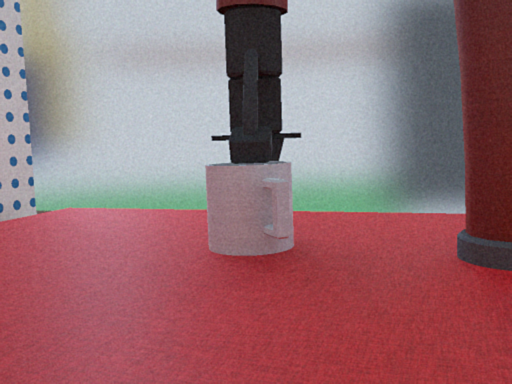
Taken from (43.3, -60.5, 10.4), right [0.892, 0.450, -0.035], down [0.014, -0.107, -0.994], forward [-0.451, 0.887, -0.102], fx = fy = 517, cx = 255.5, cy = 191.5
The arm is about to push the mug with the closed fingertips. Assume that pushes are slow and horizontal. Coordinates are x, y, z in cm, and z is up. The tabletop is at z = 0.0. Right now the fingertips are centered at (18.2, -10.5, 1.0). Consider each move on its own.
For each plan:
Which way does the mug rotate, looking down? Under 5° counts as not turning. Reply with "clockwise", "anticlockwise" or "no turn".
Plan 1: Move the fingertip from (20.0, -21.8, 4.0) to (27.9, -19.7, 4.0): anticlockwise
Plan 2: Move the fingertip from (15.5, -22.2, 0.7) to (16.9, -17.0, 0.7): clockwise
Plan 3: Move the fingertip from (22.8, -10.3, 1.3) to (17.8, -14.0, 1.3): anticlockwise
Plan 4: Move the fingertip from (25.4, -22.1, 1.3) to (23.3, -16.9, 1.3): anticlockwise
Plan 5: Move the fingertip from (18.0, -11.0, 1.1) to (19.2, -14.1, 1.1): no turn
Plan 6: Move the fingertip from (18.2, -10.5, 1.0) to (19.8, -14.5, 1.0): no turn
